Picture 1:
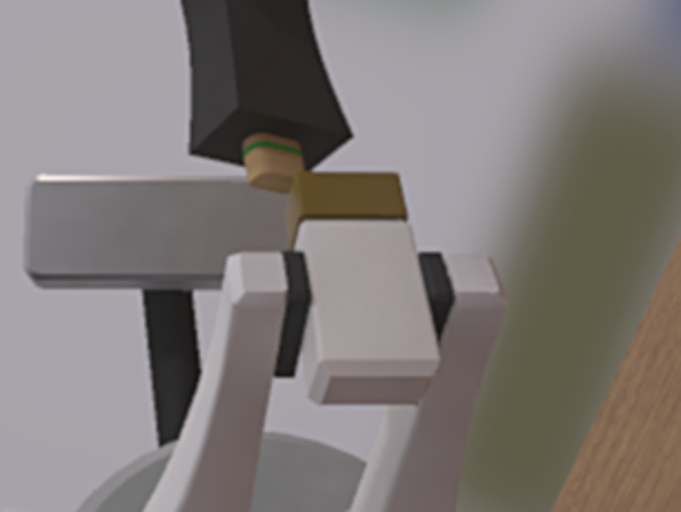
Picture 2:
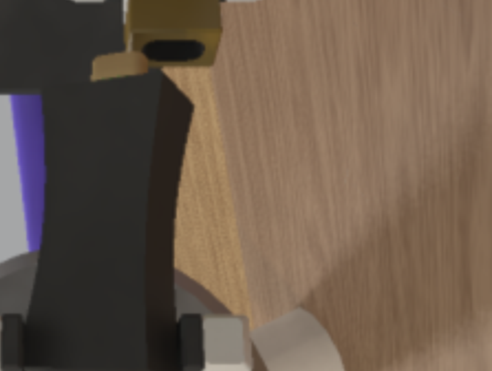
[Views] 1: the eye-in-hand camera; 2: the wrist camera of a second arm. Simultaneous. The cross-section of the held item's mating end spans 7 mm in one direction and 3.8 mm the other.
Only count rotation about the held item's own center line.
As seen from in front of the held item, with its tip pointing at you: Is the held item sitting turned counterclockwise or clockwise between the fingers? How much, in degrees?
28 degrees clockwise

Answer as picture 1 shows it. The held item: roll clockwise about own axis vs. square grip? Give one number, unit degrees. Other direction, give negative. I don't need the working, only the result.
+28

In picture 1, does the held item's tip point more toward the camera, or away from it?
Toward

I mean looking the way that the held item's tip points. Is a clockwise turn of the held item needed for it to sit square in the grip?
Yes
